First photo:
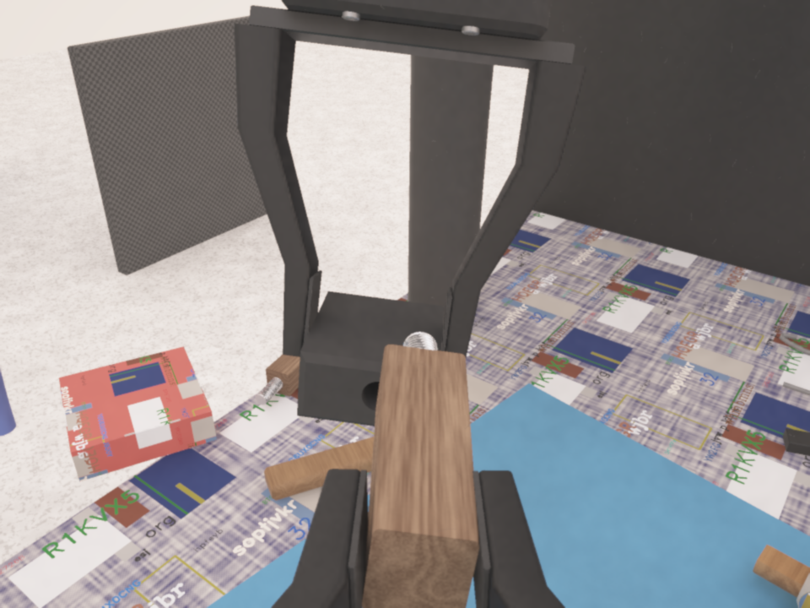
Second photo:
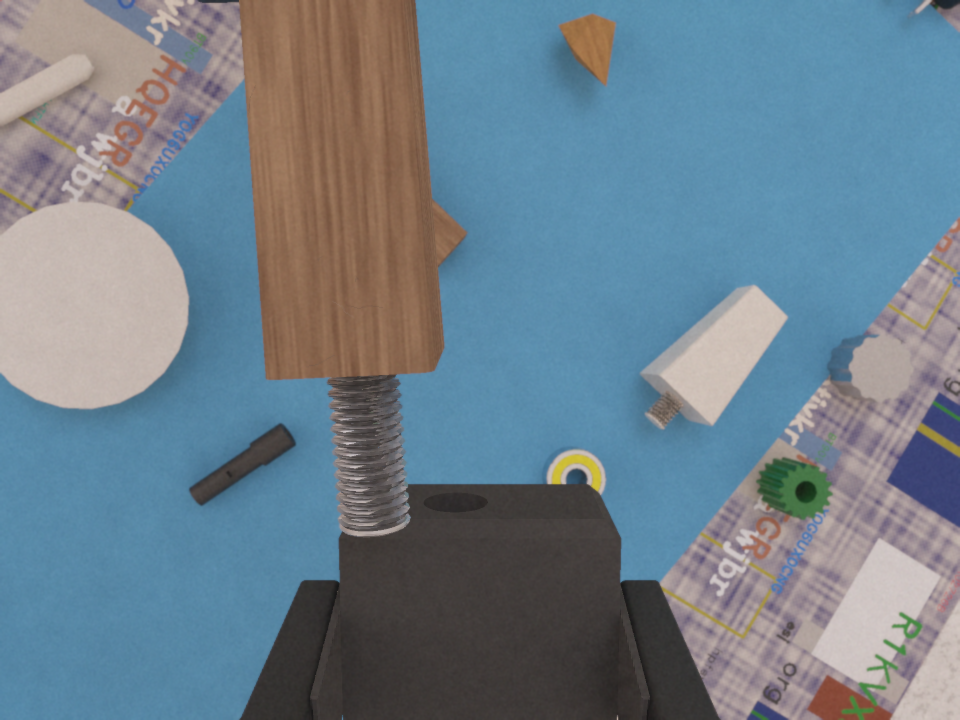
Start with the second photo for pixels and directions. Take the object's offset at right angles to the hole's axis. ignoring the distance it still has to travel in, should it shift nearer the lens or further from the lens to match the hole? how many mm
further from the lens, 19.5 mm
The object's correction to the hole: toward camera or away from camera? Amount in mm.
Away from camera, 19.5 mm.
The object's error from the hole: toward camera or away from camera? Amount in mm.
Toward camera, 19.5 mm.
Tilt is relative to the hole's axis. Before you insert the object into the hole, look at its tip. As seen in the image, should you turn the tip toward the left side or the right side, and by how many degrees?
The left side, 3 degrees
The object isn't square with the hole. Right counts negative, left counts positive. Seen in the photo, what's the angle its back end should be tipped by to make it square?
-3°
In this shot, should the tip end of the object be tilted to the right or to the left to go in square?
It should be tilted to the left.
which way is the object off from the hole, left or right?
left
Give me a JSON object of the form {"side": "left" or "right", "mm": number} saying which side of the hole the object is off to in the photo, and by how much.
{"side": "left", "mm": 12.0}
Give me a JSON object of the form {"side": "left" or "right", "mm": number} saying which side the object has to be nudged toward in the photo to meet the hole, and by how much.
{"side": "right", "mm": 12.0}
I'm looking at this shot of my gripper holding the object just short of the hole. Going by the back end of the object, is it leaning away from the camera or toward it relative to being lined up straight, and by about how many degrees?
Toward the camera, 2°
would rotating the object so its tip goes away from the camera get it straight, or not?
no
